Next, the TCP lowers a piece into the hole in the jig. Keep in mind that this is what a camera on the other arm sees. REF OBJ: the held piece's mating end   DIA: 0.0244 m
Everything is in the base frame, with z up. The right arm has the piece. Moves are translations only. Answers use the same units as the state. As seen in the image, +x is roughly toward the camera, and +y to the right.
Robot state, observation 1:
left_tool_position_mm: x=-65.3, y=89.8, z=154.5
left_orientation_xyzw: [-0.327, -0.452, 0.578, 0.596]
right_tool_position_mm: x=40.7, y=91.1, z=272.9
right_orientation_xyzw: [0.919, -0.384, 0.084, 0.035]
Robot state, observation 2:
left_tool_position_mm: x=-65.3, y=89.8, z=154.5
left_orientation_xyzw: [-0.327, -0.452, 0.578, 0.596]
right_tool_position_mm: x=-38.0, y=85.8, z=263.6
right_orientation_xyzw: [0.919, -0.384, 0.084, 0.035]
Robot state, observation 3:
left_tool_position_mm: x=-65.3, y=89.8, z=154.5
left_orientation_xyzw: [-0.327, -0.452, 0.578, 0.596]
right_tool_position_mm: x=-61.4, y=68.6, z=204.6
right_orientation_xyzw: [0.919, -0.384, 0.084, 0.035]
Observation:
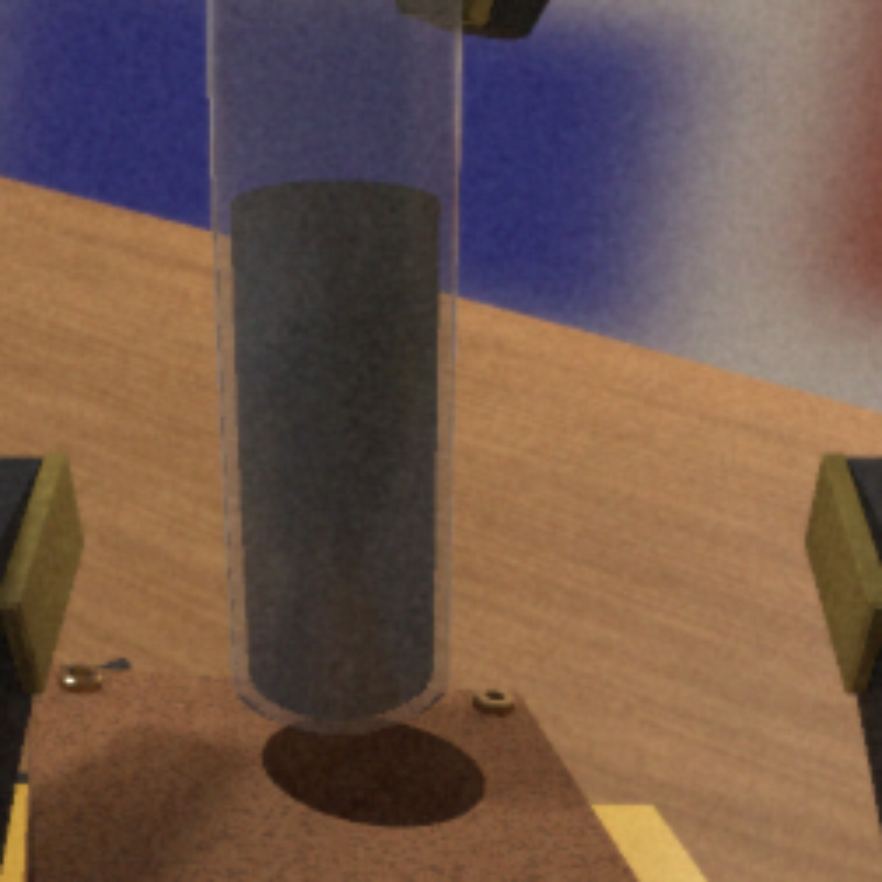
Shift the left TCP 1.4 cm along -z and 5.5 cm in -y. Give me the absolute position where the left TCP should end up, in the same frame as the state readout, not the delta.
x=-65.3, y=34.8, z=140.5
